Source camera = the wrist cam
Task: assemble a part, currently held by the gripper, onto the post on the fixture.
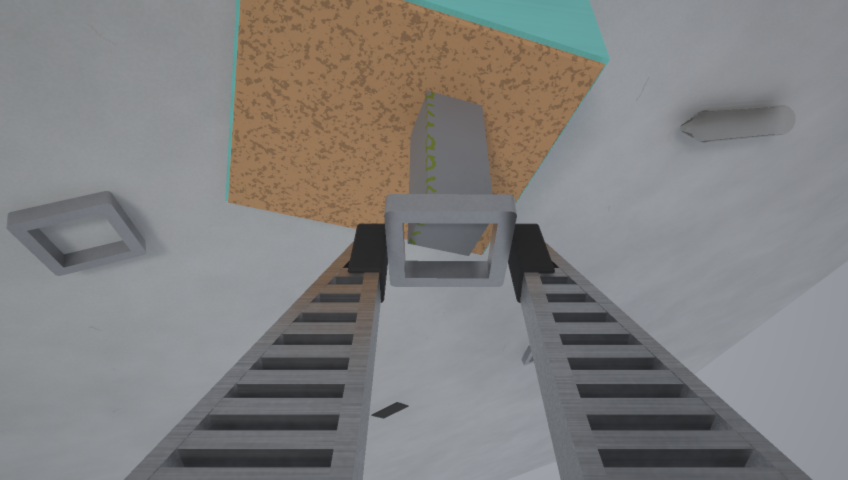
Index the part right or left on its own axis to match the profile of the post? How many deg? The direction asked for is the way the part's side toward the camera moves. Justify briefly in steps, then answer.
Across its leading end, its midline runs from (388, 234) to (507, 234)
Matched to the post, that would run from (390, 222) to (502, 246)
So it's rolled about 18° left
So: 18° right
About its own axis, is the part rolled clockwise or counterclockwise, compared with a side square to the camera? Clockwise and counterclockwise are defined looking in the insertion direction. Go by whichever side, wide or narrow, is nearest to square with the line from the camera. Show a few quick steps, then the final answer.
Across its leading end, its midline runs from (388, 234) to (507, 234)
Square to the camera, that would run from (388, 236) to (507, 232)
So it's rolled about 3° clockwise
So: Clockwise
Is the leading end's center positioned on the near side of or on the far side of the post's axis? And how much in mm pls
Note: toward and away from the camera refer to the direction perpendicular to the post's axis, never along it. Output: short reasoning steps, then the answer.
Leading end at (447, 234), post at (449, 229)
Gap along the axis ≈ 0.4 mm
Pushed straight on, it lands at (447, 233)
Its miss has a component of 3.6 px to the far side
Scale that way ≈ 2.98 px/mm
Offset = 3.6 / 2.98 = 1.2 mm
So: 1.2 mm to the far side
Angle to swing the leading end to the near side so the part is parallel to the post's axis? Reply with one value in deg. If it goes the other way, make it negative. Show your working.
If it were straight, the part would be seen about 49° from end-on
It's seen about 50° from end-on
Its back end leans 50 - 49 = 1° to the far side, so its leading end points to the near side
So: -1
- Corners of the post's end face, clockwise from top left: (428, 199), (494, 214), (468, 256), (407, 243)
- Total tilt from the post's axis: 1°
